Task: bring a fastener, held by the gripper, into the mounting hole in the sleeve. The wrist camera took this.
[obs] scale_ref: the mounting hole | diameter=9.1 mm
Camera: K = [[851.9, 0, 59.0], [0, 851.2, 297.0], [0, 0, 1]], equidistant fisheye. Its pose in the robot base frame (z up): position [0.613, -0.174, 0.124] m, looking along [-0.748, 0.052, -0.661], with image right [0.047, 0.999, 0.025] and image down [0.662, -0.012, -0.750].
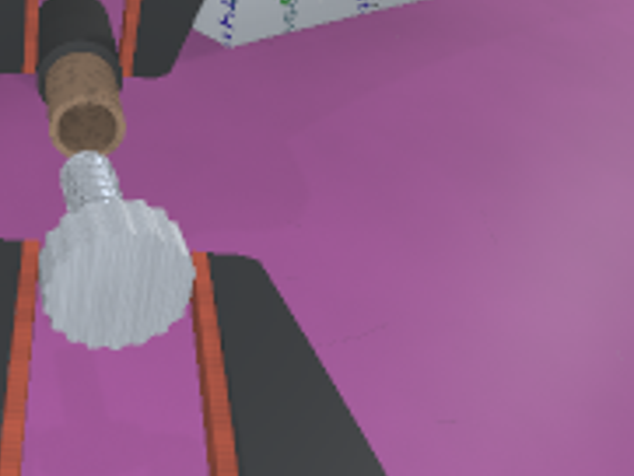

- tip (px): (86, 173)
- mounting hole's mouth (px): (87, 128)
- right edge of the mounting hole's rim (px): (117, 124)
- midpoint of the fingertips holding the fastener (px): (114, 256)
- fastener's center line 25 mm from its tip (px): (117, 283)
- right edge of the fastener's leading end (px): (112, 168)
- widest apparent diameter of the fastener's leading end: 52 px
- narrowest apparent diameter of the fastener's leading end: 43 px
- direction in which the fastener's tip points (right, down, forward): [-0.13, -0.66, 0.74]
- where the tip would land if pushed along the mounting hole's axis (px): (83, 150)

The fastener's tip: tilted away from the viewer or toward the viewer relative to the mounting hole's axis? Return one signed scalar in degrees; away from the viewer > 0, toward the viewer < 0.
-1

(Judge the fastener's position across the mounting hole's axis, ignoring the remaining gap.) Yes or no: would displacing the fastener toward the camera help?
Yes

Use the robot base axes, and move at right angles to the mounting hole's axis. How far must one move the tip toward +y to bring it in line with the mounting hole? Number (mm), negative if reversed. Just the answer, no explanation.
0.4

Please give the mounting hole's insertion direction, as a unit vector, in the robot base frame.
[-1.00, 0.00, -0.01]

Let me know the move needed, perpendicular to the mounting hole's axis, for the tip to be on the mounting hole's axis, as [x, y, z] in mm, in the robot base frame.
[0.0, 0.4, 3.9]

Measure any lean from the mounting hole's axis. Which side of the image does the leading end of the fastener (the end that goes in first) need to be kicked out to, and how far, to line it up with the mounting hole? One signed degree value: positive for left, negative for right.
-5°

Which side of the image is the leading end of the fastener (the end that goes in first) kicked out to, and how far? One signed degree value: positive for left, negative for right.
5°
